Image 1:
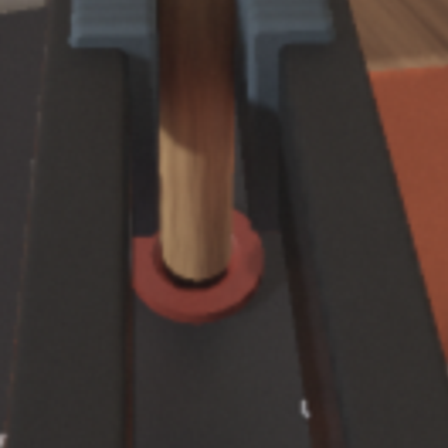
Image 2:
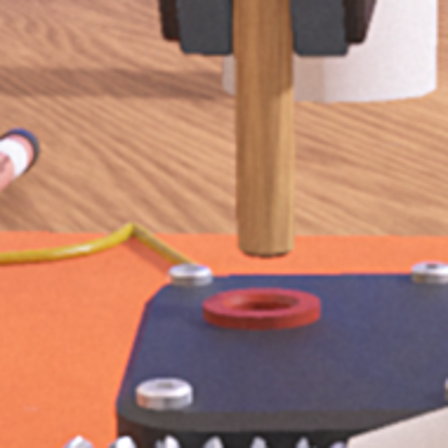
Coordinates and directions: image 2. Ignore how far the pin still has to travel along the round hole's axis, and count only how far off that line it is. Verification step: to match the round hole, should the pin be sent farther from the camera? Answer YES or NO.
NO
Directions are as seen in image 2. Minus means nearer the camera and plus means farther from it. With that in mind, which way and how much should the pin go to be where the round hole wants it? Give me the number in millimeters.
-4 mm
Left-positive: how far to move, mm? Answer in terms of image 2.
1 mm
